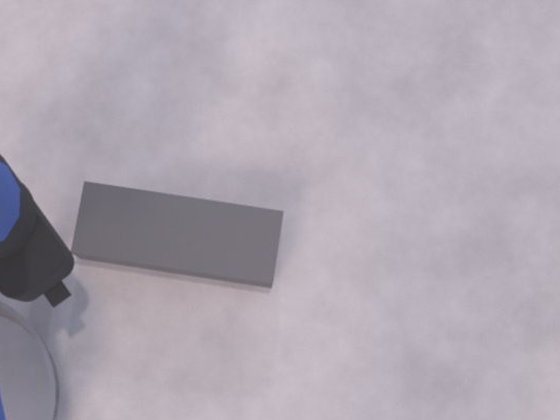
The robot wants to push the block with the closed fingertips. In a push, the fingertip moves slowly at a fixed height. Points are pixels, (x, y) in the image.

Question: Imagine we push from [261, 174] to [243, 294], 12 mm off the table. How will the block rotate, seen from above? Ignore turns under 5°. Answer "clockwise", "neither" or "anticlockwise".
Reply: clockwise
